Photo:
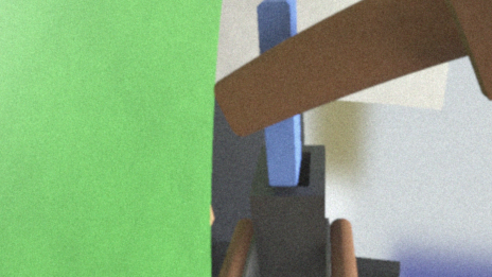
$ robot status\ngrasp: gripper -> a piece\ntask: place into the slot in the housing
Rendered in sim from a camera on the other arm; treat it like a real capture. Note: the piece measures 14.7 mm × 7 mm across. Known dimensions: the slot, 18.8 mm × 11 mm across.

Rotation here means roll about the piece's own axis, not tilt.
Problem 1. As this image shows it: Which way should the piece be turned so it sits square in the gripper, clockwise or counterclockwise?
Clockwise
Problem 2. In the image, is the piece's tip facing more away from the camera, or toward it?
Away
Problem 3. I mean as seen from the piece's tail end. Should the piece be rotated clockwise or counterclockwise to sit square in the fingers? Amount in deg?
31° clockwise
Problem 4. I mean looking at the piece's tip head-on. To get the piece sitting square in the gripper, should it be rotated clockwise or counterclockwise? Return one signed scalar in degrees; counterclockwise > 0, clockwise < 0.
31
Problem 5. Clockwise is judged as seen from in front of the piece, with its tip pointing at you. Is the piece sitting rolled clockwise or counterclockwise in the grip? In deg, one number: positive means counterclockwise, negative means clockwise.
-31
